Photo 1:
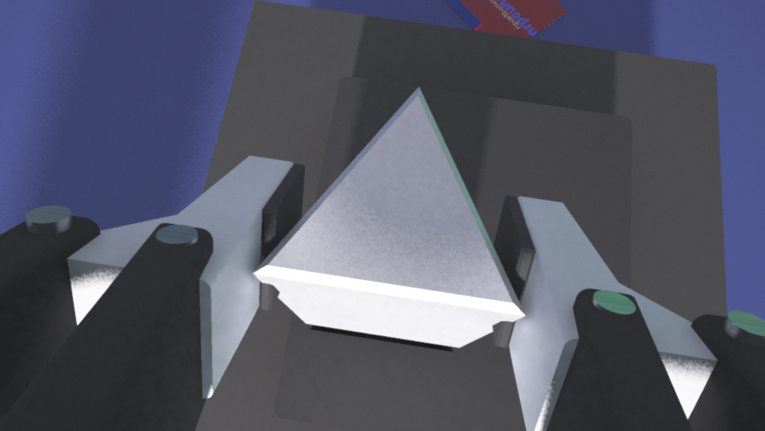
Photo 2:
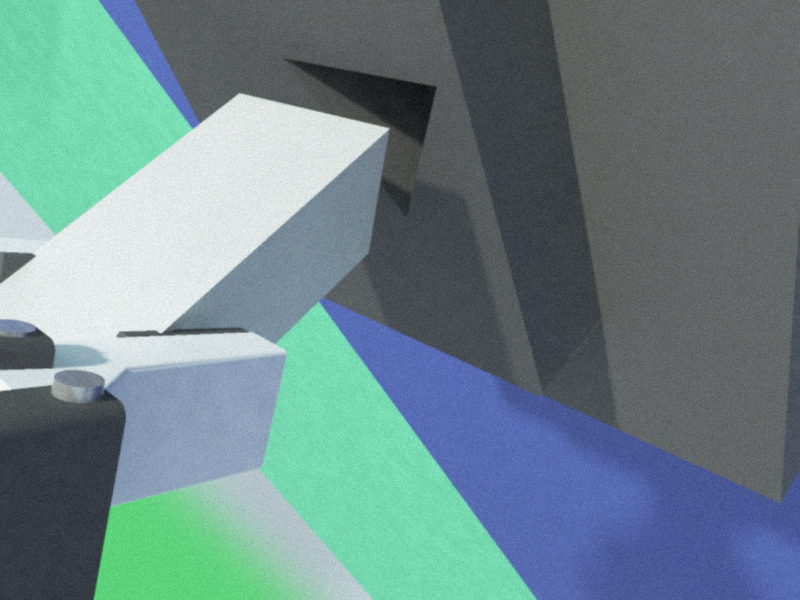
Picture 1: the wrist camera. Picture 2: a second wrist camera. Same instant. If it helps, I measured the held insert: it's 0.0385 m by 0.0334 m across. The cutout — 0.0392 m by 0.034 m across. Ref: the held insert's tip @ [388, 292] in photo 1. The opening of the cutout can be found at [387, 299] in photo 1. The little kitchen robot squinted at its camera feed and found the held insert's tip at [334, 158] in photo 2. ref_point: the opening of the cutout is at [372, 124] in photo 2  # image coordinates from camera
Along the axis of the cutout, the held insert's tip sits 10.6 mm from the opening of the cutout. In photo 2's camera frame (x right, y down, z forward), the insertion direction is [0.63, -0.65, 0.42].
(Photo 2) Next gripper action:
It's lined up and straight, so slide it straight in.
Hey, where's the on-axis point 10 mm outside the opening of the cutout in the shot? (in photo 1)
[388, 293]
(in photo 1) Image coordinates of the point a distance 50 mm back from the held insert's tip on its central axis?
[395, 241]
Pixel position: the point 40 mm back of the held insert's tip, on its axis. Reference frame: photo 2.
[167, 305]
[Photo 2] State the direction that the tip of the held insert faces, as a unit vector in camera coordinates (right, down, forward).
[0.63, -0.66, 0.42]
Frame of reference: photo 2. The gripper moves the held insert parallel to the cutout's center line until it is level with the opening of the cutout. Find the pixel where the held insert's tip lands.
[372, 125]
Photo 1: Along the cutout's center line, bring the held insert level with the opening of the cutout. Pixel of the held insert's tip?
[387, 298]
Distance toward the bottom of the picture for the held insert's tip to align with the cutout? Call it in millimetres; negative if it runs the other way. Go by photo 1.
0.1
